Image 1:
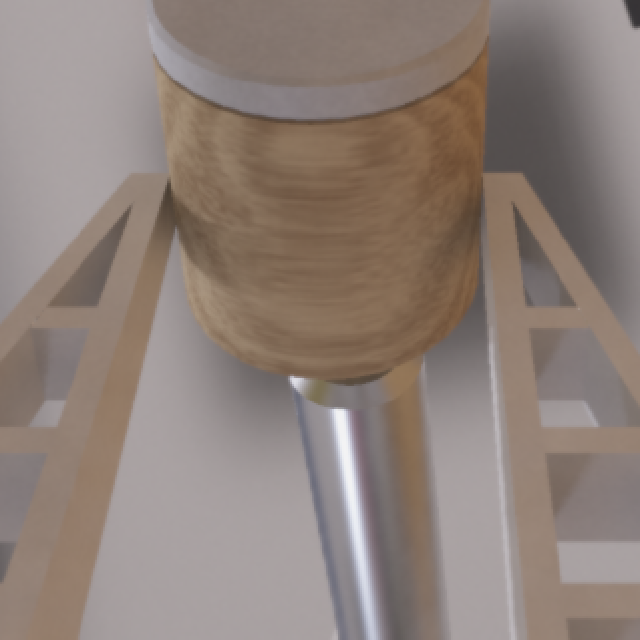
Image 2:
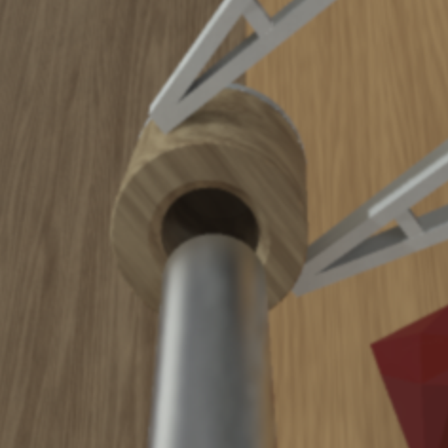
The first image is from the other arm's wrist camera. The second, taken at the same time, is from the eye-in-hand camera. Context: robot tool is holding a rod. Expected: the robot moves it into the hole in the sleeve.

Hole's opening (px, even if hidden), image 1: (332, 269)
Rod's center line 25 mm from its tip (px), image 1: (373, 480)
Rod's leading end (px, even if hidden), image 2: (214, 276)
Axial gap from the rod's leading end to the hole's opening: 12.0 mm

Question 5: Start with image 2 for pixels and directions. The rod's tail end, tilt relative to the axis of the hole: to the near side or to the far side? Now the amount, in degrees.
2.7° to the far side

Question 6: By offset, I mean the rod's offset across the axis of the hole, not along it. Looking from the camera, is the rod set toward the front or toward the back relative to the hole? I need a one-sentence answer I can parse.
It is set toward the back.

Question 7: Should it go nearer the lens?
Yes

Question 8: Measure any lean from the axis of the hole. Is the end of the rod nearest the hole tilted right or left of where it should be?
left

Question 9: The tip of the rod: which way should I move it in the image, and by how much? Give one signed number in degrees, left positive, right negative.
-3.3°
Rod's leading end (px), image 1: (354, 345)
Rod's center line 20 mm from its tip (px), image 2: (213, 338)
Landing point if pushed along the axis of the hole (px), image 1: (351, 270)
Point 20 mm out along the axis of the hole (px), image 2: (201, 287)
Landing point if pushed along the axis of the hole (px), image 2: (218, 248)
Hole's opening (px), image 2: (209, 239)
